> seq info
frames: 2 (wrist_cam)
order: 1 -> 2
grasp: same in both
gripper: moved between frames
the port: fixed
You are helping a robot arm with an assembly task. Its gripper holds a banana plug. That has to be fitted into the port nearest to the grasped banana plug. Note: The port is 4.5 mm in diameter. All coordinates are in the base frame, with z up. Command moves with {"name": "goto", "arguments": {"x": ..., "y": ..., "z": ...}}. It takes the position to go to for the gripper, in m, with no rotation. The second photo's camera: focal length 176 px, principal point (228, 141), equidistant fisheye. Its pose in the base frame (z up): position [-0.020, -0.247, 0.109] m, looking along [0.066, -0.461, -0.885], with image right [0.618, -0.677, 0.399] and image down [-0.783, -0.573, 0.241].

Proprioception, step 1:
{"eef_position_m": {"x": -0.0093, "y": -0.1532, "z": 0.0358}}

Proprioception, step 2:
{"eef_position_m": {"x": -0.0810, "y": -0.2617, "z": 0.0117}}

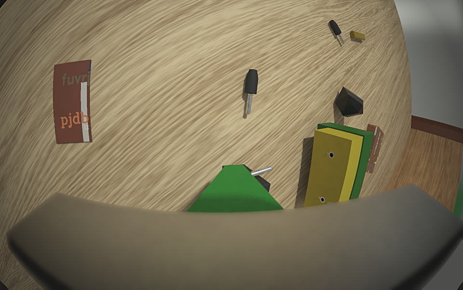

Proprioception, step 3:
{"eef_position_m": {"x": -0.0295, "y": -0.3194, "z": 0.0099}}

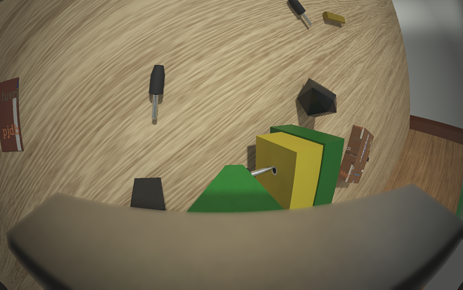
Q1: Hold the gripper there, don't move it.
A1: {"name": "goto", "arguments": {"x": -0.0295, "y": -0.3194, "z": 0.0099}}
